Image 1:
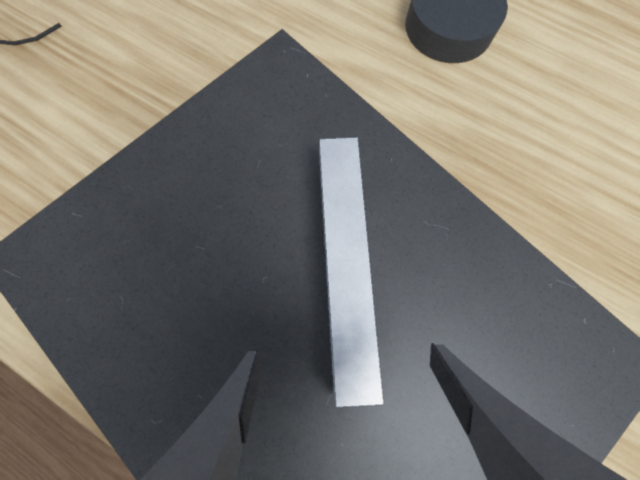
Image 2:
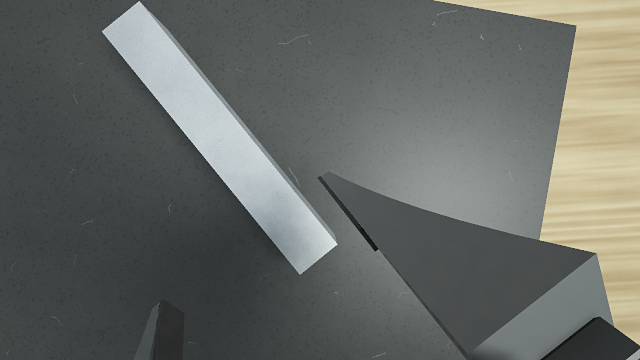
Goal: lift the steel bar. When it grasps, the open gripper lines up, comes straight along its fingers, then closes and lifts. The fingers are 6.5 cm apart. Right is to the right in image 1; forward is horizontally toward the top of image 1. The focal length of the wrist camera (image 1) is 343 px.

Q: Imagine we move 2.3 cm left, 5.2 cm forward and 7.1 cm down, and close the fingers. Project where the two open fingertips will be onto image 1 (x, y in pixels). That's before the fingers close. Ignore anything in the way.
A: [246, 263] and [350, 260]

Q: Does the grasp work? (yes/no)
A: no
